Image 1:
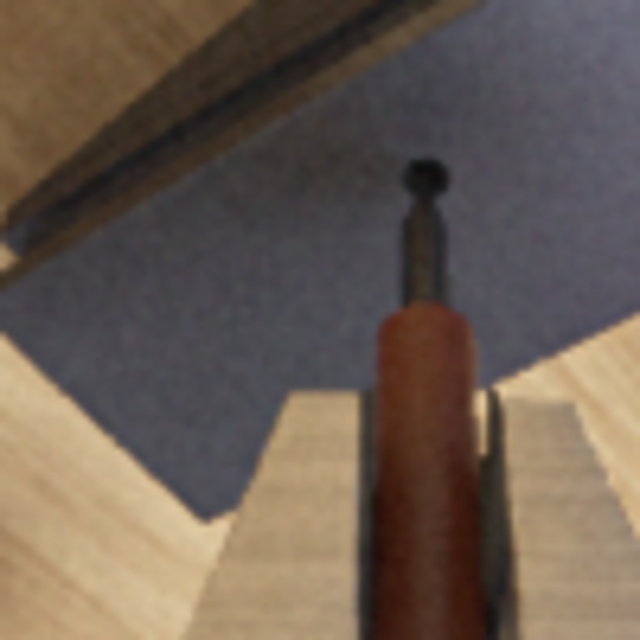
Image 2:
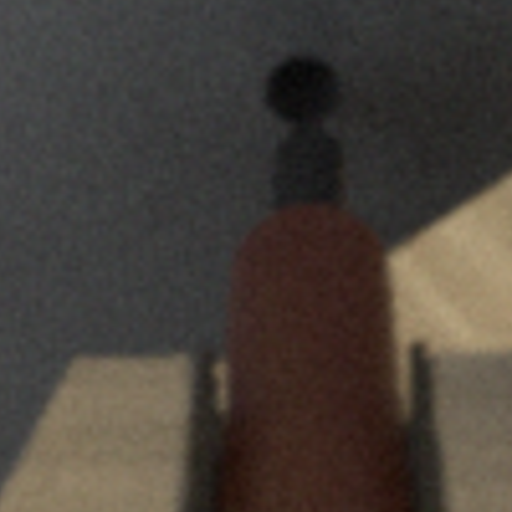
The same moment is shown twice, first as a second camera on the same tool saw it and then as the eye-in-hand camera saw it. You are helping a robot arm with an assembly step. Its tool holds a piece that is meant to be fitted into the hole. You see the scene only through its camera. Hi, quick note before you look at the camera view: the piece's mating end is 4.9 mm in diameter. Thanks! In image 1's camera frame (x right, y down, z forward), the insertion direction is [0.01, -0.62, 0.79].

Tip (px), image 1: [423, 184]
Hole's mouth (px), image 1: [426, 178]
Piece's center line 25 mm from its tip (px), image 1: [425, 357]
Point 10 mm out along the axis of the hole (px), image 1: [427, 233]
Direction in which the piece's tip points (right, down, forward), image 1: [0.02, -0.69, 0.72]
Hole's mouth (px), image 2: [302, 90]
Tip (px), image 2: [308, 117]
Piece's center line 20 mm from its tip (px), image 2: [310, 257]
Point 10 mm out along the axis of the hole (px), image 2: [303, 166]
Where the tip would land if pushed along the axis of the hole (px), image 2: [307, 100]
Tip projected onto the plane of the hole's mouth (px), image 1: [423, 172]
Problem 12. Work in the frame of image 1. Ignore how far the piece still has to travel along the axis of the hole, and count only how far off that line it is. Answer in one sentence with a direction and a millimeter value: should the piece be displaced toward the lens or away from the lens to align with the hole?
It should be displaced 0.8 mm away from the lens.
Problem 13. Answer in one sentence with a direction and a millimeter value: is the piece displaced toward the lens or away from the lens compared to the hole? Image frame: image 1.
It is displaced 0.8 mm toward the lens.
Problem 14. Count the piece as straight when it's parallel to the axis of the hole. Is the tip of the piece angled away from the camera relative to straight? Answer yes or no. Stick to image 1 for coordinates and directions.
no
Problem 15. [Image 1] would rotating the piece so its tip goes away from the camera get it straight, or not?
yes
